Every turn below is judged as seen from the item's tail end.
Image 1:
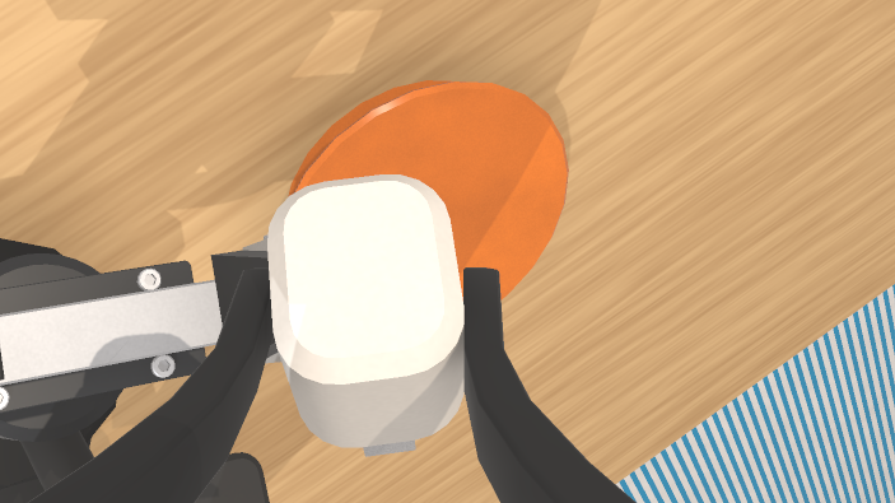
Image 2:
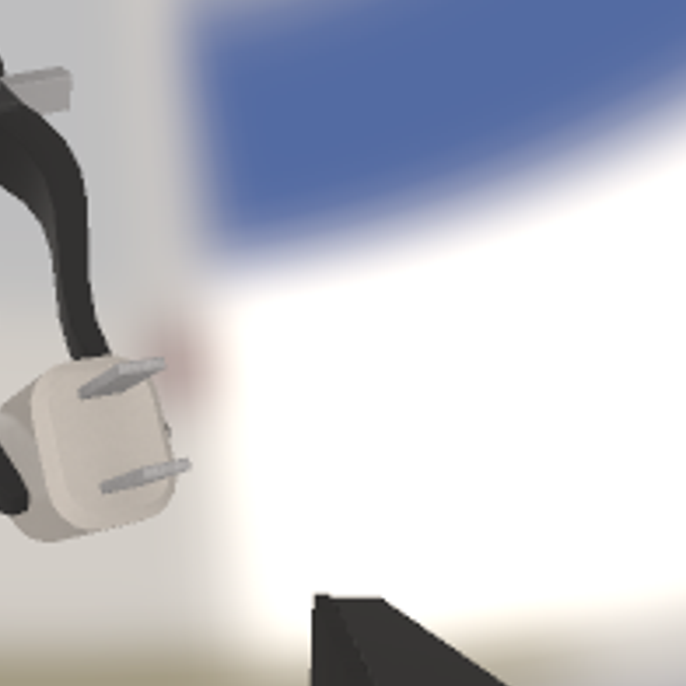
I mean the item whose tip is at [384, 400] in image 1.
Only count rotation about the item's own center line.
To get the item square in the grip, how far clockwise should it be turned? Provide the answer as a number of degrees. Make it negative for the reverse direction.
8

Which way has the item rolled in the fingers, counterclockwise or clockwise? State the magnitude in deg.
Counterclockwise, 8°
